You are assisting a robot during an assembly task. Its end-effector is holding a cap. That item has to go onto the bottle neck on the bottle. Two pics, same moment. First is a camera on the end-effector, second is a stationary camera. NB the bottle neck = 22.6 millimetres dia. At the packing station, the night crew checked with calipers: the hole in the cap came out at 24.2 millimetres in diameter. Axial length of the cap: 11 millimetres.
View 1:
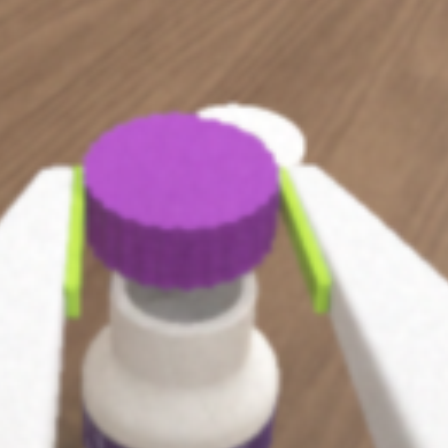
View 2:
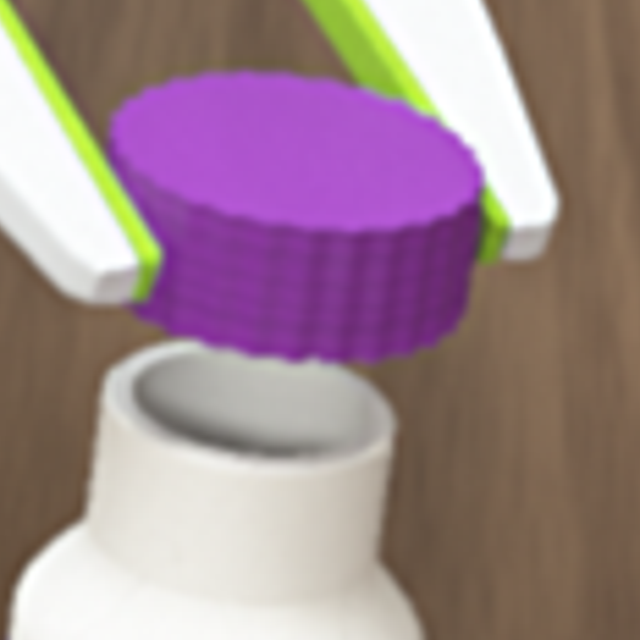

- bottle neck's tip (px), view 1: (183, 283)
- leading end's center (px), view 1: (179, 227)
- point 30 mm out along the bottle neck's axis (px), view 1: (189, 121)
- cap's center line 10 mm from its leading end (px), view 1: (181, 173)
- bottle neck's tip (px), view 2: (250, 402)
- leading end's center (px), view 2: (280, 281)
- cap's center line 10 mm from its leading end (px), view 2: (297, 162)
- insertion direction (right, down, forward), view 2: [-0.11, 0.93, 0.35]
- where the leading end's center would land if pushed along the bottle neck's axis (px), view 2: (263, 404)
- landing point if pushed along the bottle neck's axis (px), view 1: (178, 280)

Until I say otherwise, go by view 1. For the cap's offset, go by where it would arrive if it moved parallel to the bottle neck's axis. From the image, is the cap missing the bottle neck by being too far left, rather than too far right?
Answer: Yes

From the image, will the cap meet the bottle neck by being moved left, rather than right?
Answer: No

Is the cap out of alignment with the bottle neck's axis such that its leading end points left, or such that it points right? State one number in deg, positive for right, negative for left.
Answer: 0

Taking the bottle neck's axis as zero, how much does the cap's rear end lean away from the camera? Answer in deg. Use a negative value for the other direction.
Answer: 0
